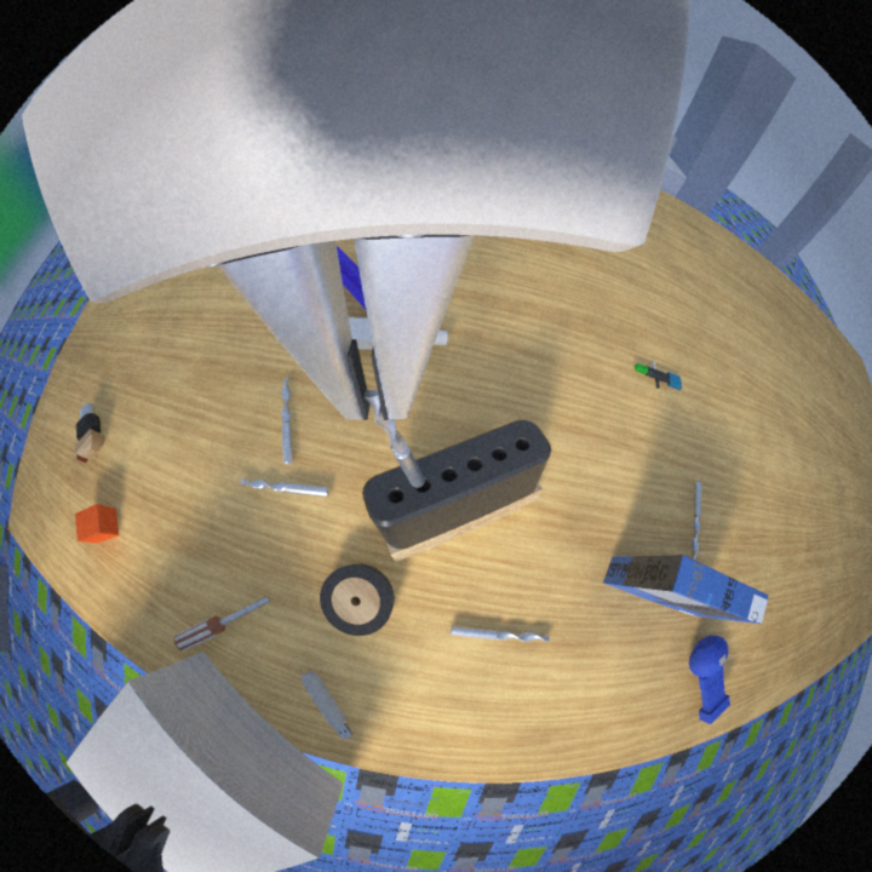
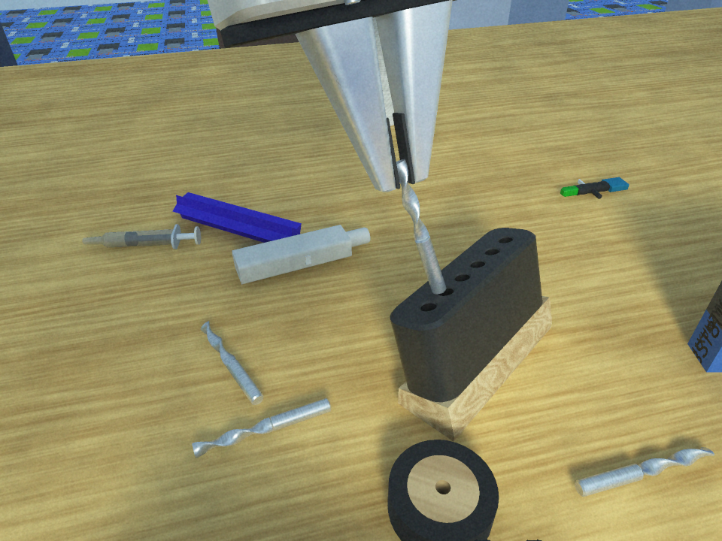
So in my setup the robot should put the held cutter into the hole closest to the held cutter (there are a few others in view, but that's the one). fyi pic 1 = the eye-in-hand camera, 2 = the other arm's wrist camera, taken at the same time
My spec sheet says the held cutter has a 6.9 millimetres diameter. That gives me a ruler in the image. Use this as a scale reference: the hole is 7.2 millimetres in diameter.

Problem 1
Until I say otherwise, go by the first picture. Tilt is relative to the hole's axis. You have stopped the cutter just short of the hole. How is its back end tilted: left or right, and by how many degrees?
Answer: Left, 7°

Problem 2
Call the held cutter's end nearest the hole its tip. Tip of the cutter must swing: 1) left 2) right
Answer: 1

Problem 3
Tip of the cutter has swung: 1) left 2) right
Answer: 2

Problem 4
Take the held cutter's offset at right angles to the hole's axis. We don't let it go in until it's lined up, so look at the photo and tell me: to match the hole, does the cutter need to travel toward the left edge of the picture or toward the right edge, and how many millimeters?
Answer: Toward the right edge, 1.8 mm

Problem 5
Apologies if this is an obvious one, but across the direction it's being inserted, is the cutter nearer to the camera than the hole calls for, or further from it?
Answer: further

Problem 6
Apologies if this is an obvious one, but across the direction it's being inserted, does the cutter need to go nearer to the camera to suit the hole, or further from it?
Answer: nearer

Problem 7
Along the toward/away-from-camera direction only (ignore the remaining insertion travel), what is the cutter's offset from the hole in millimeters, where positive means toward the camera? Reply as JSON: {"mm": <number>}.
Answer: {"mm": -2.2}
